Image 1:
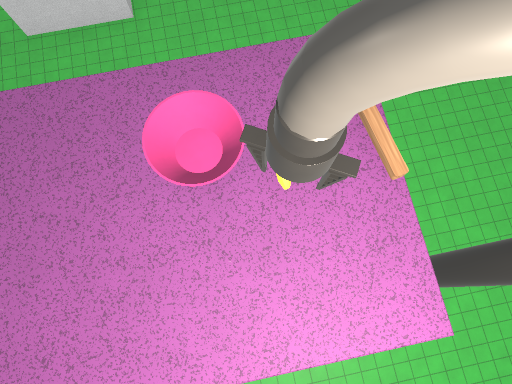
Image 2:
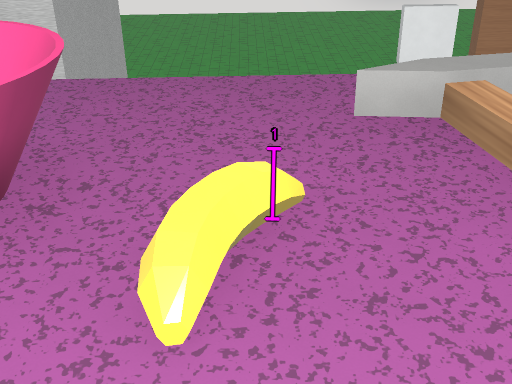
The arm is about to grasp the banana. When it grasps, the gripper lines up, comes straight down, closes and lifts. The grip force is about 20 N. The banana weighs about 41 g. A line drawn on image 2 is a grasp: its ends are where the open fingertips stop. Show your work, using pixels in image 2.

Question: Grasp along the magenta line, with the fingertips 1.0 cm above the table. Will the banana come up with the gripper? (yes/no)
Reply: Open fingertips: [272, 218] and [274, 148]
Way in: clear.
The fingers overlap it by 1.3 cm from their tips.
They meet a corner or a slope.
That's too steep for friction to hold.
Answer: no
